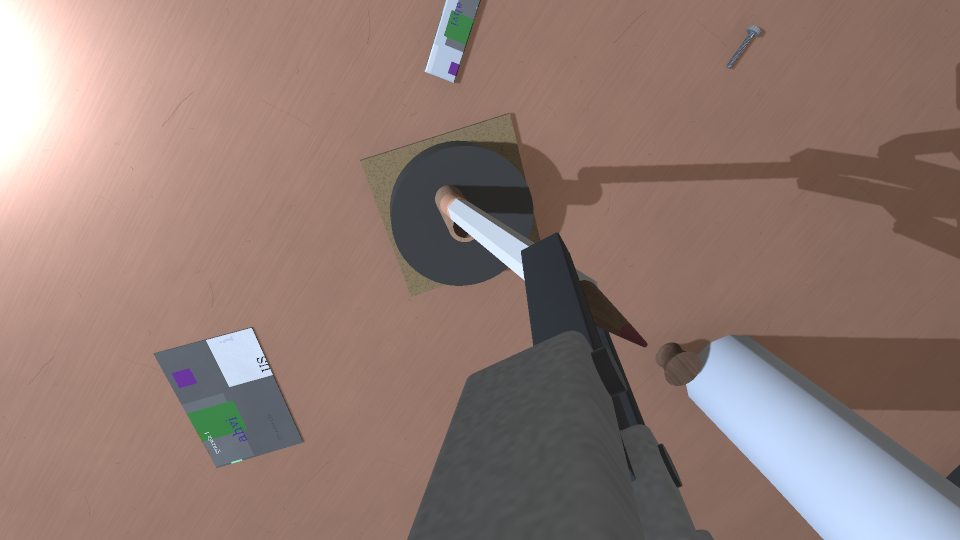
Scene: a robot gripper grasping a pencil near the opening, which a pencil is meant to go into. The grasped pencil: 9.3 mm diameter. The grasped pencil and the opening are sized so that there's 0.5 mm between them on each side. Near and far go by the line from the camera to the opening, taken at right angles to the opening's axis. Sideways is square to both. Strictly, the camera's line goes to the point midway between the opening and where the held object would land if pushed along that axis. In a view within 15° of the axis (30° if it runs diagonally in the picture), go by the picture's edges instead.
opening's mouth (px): x=465, y=226
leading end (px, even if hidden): x=450, y=203
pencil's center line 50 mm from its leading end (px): x=489, y=231
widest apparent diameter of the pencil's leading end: 18 px
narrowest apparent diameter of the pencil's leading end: 17 px
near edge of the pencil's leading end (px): x=446, y=196
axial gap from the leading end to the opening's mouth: 1 mm
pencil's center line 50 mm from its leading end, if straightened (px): x=473, y=242
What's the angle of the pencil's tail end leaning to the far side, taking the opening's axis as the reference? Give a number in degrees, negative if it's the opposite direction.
0
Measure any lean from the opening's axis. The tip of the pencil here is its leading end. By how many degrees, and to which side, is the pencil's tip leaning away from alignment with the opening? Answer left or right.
7 degrees, left
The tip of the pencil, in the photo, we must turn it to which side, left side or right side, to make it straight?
right
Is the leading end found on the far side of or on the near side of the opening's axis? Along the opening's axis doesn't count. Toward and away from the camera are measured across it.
near side
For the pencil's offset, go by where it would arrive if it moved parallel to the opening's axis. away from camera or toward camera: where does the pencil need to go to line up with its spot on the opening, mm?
away from camera, 12 mm
